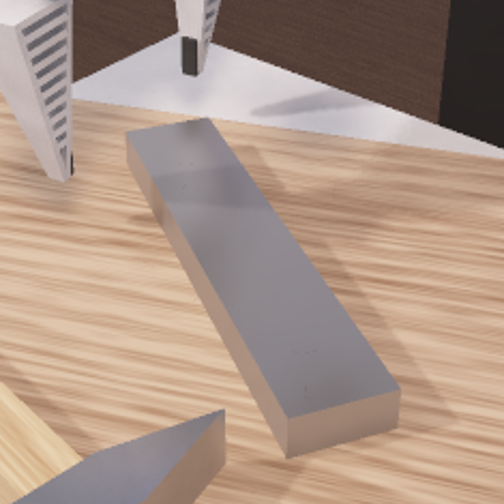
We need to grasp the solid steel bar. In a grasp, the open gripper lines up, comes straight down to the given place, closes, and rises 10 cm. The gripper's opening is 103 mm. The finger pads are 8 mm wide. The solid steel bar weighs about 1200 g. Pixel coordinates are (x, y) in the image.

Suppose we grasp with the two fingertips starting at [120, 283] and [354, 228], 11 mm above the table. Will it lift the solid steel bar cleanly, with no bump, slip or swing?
Yes
